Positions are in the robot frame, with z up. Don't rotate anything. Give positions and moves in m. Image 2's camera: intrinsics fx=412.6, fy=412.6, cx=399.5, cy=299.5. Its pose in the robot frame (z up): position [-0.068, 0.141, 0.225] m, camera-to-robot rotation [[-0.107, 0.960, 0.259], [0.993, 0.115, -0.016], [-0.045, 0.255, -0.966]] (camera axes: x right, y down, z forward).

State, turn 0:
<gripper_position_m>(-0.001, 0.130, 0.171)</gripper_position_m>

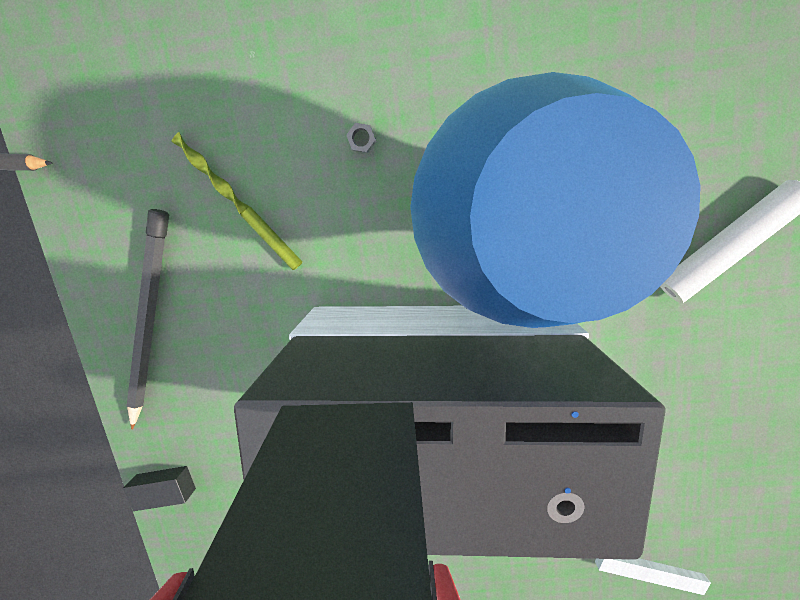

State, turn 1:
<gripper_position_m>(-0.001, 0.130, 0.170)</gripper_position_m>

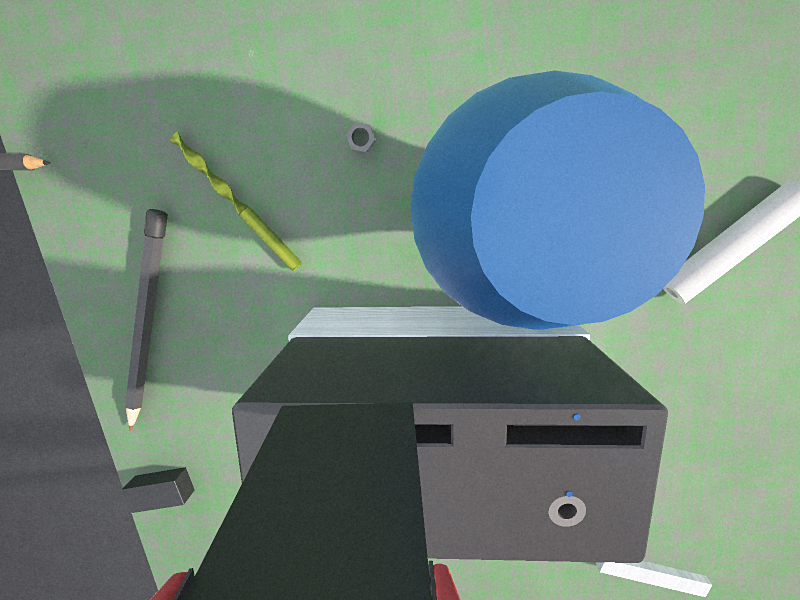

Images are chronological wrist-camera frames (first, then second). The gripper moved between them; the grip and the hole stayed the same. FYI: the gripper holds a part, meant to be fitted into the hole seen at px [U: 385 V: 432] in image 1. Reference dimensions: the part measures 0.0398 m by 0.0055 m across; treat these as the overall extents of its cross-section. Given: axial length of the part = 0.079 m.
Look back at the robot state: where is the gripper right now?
(-0.001, 0.130, 0.170)

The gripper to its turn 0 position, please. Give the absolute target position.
(-0.001, 0.130, 0.171)

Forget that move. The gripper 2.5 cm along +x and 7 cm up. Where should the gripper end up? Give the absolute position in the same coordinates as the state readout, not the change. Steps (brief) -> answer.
Now at (-0.001, 0.130, 0.170)
Move by (0.025, 0.000, 0.070)
x: -0.001 + 0.025 = 0.024
y: 0.130 + 0.000 = 0.130
z: 0.170 + 0.070 = 0.240
Answer: (0.024, 0.130, 0.240)
